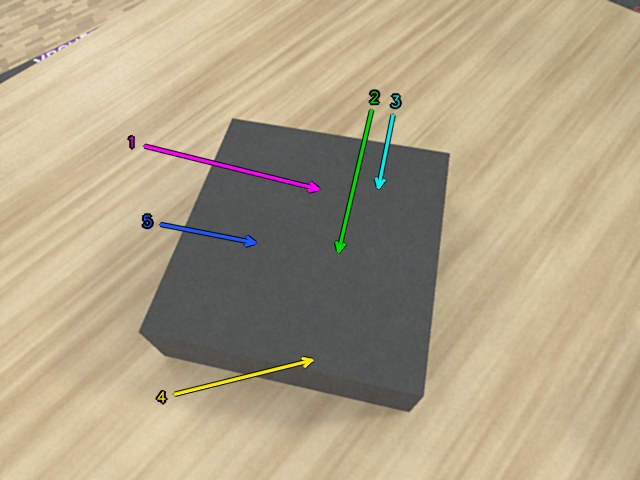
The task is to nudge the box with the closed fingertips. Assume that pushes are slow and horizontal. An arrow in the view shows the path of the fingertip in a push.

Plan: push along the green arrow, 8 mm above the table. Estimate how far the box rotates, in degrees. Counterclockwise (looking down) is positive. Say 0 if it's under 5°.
-15
